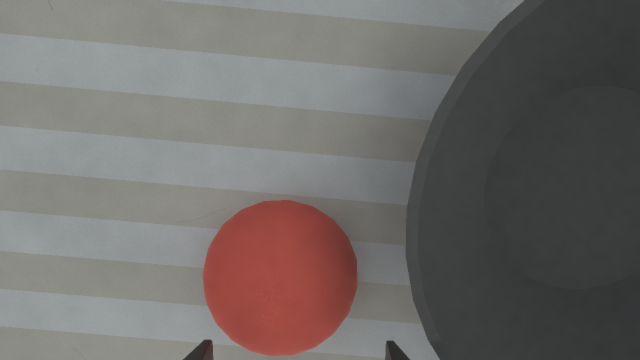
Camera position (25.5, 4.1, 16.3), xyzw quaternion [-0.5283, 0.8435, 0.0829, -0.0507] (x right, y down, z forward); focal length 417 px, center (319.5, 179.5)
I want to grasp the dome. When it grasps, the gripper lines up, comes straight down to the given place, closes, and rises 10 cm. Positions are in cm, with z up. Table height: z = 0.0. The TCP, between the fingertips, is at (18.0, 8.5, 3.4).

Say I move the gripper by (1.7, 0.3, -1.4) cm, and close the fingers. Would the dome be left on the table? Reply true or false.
true

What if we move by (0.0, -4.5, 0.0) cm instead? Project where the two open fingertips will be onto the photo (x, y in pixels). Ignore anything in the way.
(331, 300) and (508, 301)

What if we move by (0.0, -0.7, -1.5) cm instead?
(240, 320) and (396, 321)

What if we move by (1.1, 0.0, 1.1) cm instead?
(187, 346) and (376, 347)

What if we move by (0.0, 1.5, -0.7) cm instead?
(182, 357) and (345, 358)
